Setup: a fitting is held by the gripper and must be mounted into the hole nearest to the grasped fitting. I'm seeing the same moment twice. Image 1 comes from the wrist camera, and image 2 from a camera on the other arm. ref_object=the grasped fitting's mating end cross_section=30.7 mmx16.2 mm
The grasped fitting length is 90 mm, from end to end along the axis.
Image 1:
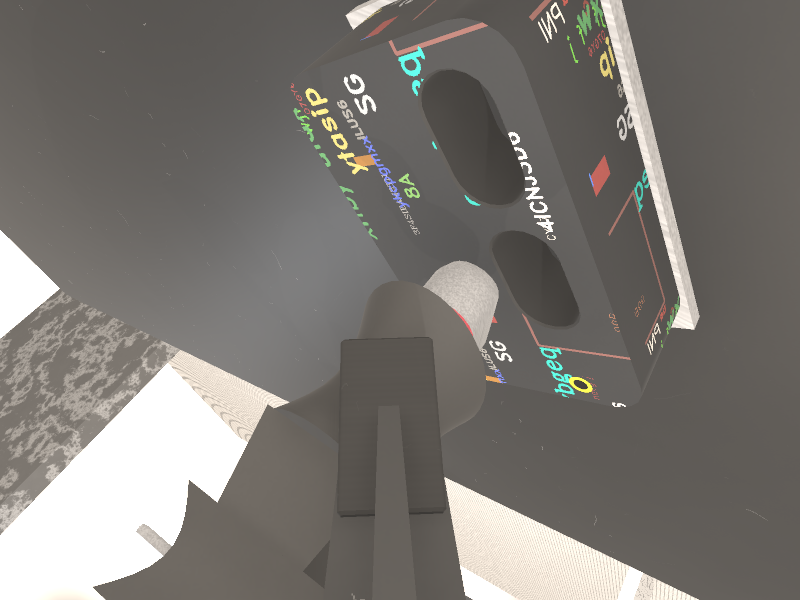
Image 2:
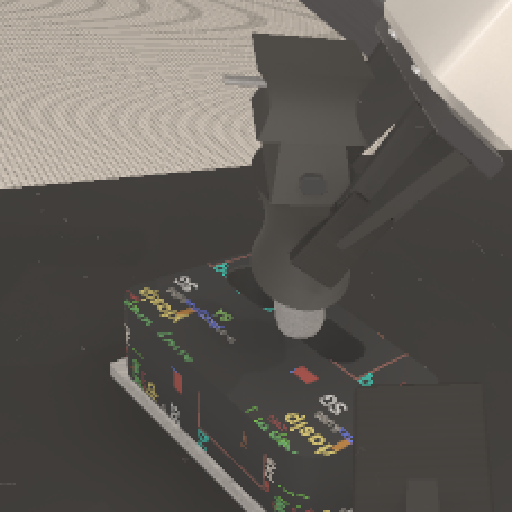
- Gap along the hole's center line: 10.9 mm
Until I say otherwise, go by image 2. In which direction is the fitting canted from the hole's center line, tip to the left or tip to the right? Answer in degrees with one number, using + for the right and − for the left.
2
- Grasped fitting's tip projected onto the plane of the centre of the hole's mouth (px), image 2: (295, 340)
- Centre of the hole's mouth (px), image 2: (327, 336)
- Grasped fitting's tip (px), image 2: (297, 316)
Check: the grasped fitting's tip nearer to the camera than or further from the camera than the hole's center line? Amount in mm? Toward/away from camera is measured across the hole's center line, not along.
Nearer, 4.6 mm
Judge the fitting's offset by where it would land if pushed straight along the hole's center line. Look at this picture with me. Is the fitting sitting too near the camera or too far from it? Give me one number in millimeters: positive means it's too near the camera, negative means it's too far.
+4.6 mm
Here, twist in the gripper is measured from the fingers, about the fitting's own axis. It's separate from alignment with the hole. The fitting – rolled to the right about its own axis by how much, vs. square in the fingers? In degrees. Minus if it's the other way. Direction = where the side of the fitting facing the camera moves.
0
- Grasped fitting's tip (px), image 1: (469, 298)
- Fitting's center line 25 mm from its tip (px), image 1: (412, 374)
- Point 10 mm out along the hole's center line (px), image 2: (329, 314)
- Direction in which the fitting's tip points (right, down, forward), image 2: [-0.14, 0.81, 0.56]
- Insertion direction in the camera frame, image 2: [-0.18, 0.81, 0.56]
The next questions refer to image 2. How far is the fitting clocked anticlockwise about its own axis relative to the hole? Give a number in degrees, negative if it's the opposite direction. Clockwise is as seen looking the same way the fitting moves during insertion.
-33
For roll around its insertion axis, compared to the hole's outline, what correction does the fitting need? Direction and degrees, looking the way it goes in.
Counterclockwise 33°
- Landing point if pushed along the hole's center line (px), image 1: (489, 268)
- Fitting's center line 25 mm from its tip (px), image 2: (300, 253)
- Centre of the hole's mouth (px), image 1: (534, 283)
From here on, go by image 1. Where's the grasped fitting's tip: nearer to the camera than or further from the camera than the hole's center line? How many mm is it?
Further, 4.7 mm
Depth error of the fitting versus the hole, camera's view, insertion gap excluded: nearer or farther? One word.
farther
